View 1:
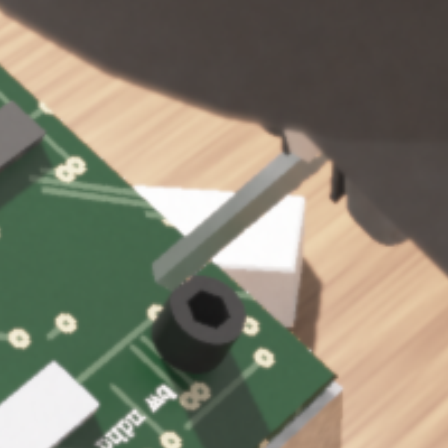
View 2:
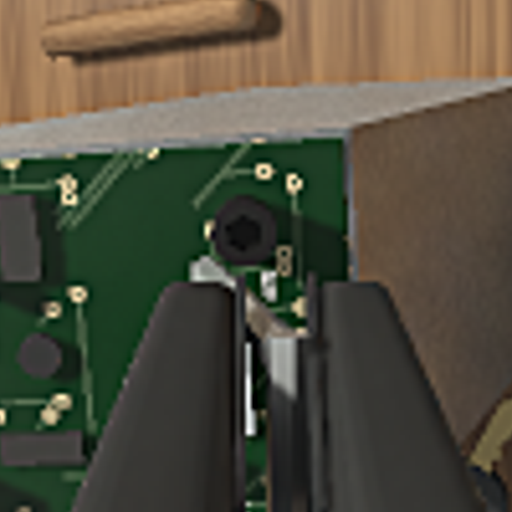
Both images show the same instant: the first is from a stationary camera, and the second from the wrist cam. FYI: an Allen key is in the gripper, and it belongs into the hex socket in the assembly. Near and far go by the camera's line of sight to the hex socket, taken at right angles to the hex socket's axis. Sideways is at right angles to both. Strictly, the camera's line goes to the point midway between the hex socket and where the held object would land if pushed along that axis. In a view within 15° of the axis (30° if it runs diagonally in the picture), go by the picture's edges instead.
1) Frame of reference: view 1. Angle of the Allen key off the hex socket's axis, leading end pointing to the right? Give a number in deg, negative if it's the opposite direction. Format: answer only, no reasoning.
-11.4
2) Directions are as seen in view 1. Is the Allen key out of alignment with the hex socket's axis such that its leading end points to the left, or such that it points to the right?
left
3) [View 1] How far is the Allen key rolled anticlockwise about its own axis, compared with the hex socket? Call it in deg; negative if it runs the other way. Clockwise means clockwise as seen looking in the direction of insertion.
-3.8
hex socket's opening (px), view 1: (208, 309)
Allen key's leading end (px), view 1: (167, 274)
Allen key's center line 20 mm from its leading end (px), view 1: (286, 173)
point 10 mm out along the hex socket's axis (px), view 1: (249, 246)
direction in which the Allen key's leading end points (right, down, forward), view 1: [-0.48, 0.38, 0.79]
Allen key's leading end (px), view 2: (206, 271)
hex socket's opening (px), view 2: (243, 234)
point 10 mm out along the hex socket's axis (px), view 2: (243, 250)
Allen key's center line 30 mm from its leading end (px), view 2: (266, 334)
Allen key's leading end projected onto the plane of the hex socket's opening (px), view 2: (207, 264)
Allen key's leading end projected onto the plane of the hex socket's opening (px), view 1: (153, 295)
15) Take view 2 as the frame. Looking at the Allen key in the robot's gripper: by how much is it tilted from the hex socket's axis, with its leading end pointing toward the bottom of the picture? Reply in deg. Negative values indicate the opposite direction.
1.4
